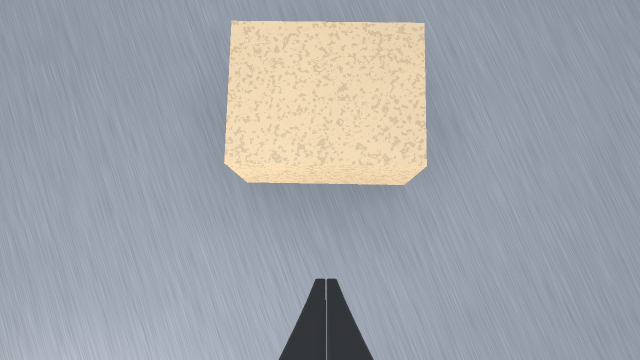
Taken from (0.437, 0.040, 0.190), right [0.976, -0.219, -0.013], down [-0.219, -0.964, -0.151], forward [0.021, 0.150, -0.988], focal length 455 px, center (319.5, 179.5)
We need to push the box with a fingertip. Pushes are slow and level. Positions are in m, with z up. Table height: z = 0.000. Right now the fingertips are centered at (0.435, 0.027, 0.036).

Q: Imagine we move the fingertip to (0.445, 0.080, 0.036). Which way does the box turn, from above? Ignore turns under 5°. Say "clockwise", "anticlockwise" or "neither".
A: neither

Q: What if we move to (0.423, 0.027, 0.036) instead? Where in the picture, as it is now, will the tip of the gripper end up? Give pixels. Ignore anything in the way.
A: (291, 297)

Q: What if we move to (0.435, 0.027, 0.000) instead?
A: (326, 282)
